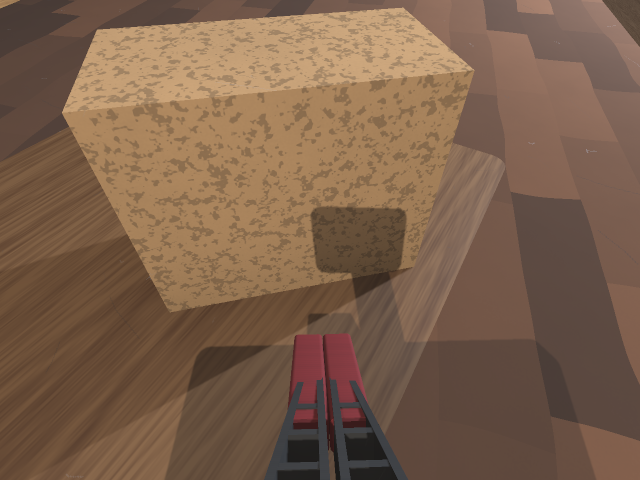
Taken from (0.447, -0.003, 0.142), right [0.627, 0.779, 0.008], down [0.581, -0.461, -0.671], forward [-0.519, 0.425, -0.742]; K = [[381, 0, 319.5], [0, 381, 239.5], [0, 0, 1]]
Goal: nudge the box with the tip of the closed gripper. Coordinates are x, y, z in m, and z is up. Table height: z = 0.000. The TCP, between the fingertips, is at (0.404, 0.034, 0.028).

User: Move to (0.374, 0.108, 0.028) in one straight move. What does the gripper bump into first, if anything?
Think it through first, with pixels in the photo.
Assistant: Path of the gripper's tip: (322, 345) to (408, 200)
Height above the table: 0.028 m to 0.028 m
After 0.054 m, a finger hits the box at (367, 229).
Answer: The box

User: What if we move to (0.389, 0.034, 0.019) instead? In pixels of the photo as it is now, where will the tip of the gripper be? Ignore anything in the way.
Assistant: (296, 327)

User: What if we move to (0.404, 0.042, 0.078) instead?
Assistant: (351, 226)

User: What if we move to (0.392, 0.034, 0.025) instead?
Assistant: (300, 324)

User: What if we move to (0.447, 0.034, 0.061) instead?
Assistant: (462, 427)
